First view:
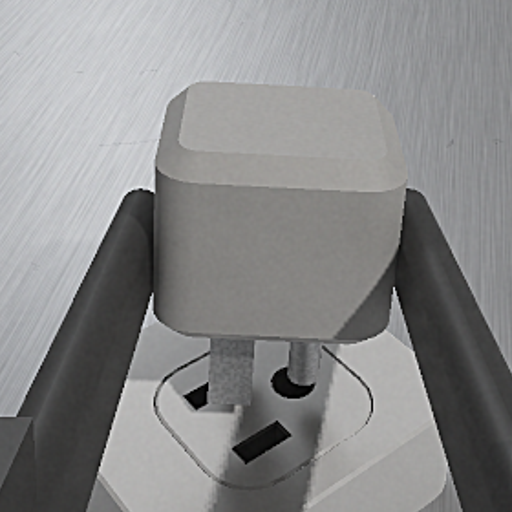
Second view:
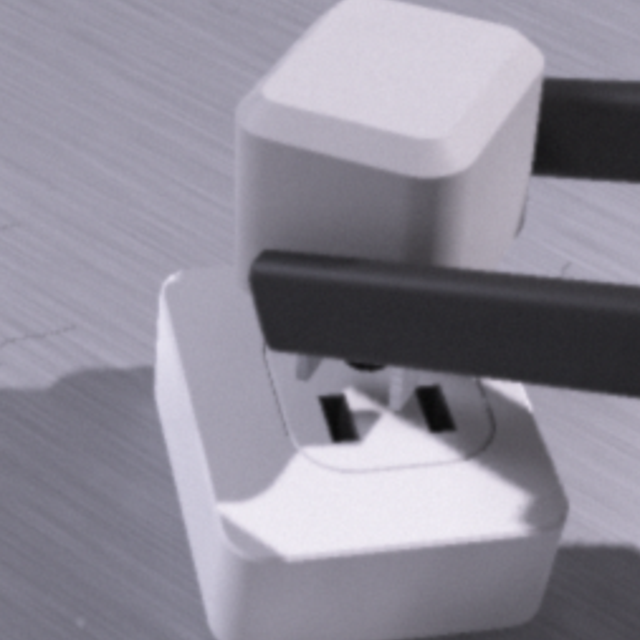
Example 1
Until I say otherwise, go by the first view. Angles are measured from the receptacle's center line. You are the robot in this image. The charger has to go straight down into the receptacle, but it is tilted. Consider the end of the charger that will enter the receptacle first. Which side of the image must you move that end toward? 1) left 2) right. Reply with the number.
2

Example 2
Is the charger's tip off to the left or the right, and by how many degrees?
The left, 4°

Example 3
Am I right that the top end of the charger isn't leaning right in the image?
No

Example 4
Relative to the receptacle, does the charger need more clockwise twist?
No.

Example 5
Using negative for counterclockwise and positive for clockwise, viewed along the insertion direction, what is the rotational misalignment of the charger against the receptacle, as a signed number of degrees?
+38°

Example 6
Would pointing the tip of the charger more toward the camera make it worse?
Yes

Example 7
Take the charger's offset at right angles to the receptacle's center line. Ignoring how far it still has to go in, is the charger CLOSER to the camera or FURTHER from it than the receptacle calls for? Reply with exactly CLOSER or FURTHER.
FURTHER

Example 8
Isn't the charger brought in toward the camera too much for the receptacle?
No

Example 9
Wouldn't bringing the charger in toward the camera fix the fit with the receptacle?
Yes
